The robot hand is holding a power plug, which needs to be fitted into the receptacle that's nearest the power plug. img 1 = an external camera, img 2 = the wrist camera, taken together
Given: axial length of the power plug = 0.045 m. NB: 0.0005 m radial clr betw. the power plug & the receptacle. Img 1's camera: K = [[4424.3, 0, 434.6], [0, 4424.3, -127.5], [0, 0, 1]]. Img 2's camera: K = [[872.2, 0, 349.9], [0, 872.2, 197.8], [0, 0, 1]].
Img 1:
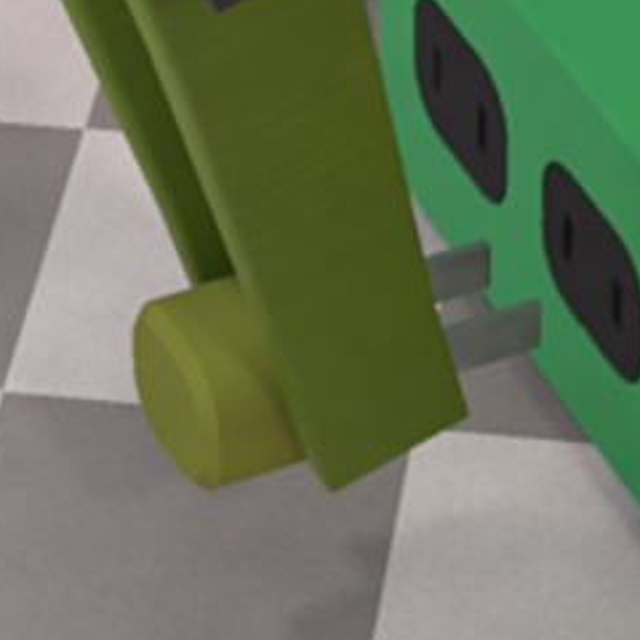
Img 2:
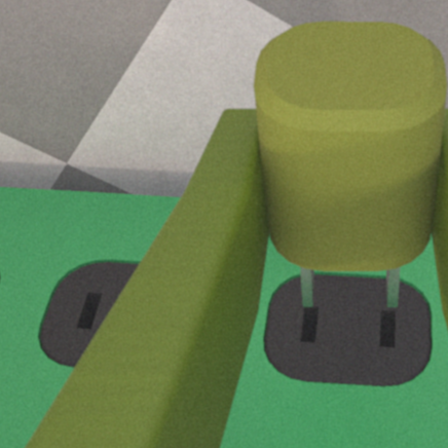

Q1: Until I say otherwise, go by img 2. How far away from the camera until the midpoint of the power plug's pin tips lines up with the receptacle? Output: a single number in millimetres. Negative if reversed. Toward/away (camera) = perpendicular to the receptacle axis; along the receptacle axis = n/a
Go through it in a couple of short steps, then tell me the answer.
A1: Img 2: tip at (350, 291), receptacle at (348, 326)
Img 1: tip at (514, 291), receptacle at (592, 272)
Let g be the gap along the axis, d the offset away from img 2's camera, and s the offset to the right in img 2
s ≈ 0.0 mm
In img 2 it looks 5.3 mm out along the axis: 0.58 g + 0.82 d = 5.3
In img 1 it looks 9.4 mm out along the axis: 0.94 g + 0.24 d + 0.26 s = 9.4
Solving: g = 10.2 mm, d = -0.7 mm
Answer: 0.7
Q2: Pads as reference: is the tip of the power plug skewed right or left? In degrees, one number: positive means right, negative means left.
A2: 0
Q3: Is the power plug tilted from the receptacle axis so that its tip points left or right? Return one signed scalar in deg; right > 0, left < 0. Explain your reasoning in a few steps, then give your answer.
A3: Tip at (350, 291)
30 mm back along its center line: (350, 153)
If it were straight, that would be at (356, 147)
The difference has a component of 5.4 px left
At about 7.82 px/mm, that's 5.4 / 7.82 = 0.7 mm
Its rear end leans asin(0.7 / 30) = 1° that way, so its tip points right
Answer: 1
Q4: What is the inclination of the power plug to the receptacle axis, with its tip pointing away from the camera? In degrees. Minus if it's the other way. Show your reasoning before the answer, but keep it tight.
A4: If it were straight, the power plug would be seen about 38° from end-on
It's seen about 36° from end-on
Its rear end leans 38 - 36 = 2° towards the camera, so its tip points away from the camera
Answer: 2
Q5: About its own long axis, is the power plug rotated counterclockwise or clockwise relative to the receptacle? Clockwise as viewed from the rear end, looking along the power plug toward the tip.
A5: counterclockwise
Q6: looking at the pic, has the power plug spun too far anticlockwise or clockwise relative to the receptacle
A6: anticlockwise
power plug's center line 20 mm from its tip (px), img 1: (361, 339)
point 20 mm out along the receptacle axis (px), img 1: (439, 321)
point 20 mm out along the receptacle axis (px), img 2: (352, 245)
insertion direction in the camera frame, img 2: [-0.03, 0.69, 0.72]
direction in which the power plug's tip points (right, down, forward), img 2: [0.00, 0.66, 0.75]
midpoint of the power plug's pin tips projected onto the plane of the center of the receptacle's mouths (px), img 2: (348, 330)
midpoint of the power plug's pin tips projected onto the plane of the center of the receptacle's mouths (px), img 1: (592, 266)
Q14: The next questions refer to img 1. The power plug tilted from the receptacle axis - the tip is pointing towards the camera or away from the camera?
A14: away
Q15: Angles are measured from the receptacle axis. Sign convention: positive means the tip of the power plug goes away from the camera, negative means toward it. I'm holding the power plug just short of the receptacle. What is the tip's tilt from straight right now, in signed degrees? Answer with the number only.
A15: 2
